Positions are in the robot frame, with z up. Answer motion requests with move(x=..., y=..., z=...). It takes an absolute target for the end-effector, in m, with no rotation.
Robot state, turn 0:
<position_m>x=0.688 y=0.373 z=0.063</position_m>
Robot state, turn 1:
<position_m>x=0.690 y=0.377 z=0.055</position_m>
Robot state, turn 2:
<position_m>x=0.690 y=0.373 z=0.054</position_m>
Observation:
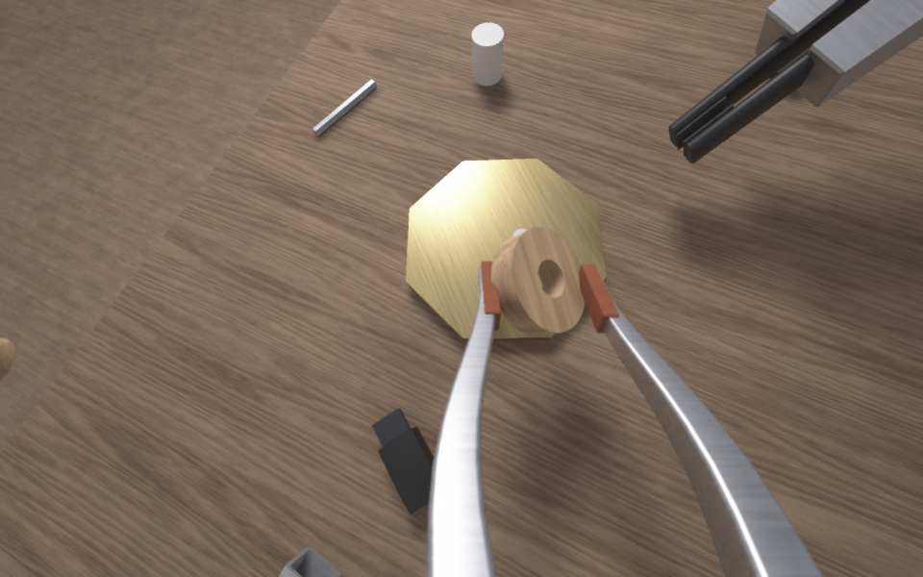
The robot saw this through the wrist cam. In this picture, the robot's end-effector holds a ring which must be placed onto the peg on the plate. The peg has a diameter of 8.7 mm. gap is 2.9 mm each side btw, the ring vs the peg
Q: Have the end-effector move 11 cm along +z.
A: move(x=0.690, y=0.373, z=0.164)
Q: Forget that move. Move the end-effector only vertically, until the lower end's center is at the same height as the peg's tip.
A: move(x=0.690, y=0.373, z=0.031)
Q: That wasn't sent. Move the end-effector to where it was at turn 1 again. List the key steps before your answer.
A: Now at x=0.690 y=0.373 z=0.054
Move by x=0.000 y=0.004 z=0.001
x: 0.690 + 0.000 = 0.690
y: 0.373 + 0.004 = 0.377
z: 0.054 + 0.001 = 0.055
Answer: move(x=0.690, y=0.377, z=0.055)
